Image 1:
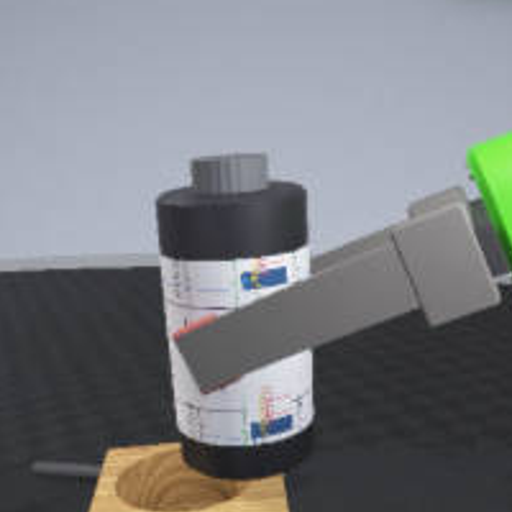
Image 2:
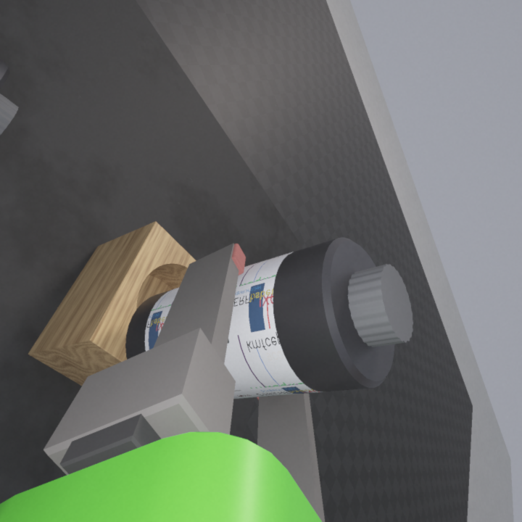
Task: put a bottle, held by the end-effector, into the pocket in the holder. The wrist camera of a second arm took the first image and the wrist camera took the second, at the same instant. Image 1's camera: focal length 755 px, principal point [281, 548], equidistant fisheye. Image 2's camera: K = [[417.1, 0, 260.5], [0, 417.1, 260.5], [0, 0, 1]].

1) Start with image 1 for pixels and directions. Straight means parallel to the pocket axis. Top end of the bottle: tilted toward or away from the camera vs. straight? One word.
toward
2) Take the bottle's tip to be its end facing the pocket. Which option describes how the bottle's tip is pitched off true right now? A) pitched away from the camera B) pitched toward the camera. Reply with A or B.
A
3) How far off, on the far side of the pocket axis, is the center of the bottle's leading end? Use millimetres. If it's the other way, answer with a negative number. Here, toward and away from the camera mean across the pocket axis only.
-10
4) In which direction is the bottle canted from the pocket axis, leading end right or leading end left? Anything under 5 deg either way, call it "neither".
neither
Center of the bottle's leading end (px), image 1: [247, 451]
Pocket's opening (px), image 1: [184, 477]
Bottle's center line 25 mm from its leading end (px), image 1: [243, 395]
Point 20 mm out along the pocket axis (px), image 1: [179, 435]
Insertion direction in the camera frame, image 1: [0.05, 0.84, 0.54]
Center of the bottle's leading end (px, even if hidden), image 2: [169, 346]
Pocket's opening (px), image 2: [180, 315]
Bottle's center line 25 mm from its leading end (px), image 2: [204, 340]
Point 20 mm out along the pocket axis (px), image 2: [205, 309]
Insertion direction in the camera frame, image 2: [-0.80, 0.23, 0.55]
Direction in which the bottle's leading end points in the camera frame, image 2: [-0.78, 0.25, 0.57]
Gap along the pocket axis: 14 mm
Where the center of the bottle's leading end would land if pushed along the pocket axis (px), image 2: [151, 350]
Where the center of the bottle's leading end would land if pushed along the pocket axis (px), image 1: [249, 480]
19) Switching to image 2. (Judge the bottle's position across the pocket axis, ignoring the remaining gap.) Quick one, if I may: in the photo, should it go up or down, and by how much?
Up, 16 mm
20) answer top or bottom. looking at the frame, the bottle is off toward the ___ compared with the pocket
bottom
